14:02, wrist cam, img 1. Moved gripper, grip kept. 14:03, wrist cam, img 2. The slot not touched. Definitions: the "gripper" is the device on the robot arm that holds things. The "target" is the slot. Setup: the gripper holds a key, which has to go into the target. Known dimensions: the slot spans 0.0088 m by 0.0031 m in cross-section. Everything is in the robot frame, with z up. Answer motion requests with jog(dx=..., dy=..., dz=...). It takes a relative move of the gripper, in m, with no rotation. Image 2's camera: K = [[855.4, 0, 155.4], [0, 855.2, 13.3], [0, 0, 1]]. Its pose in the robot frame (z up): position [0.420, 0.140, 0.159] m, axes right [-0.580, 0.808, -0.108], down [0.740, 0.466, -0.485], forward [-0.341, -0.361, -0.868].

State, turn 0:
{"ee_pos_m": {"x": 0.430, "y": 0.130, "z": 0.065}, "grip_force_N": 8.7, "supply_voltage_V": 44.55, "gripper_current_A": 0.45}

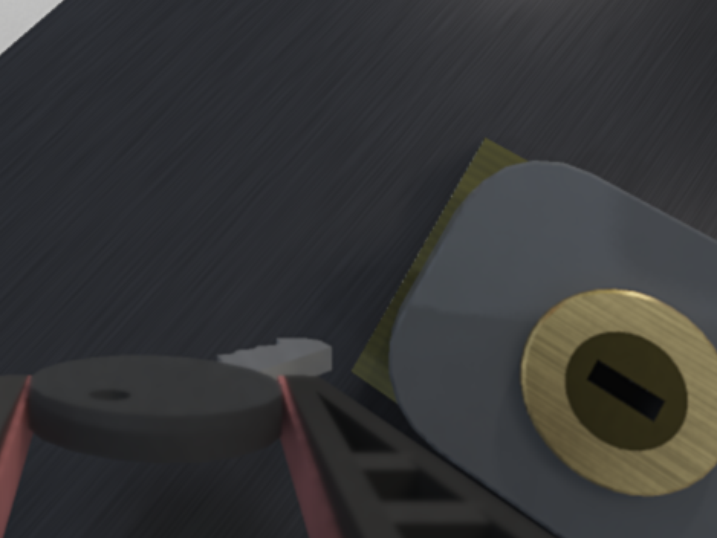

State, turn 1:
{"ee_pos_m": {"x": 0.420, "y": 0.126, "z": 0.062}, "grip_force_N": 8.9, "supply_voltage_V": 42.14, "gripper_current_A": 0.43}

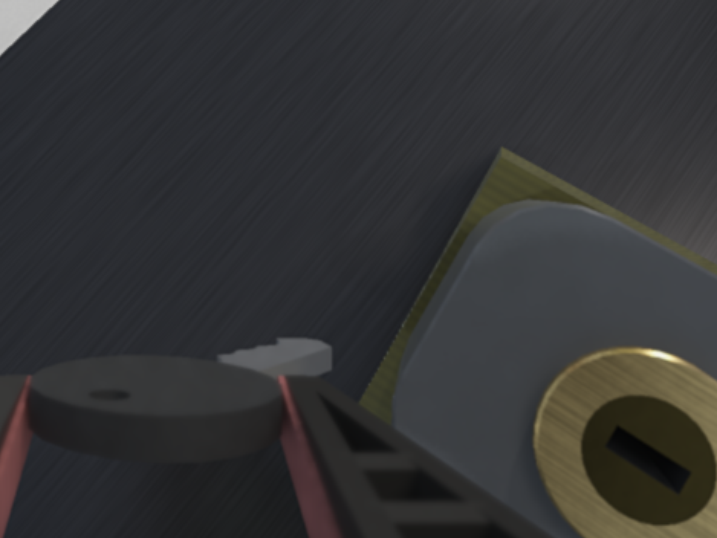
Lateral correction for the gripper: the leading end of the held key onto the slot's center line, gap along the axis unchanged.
jog(dx=-0.011, dy=0.039, dz=0.004)

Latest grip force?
8.9 N

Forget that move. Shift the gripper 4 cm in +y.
jog(dx=0.000, dy=0.040, dz=0.000)
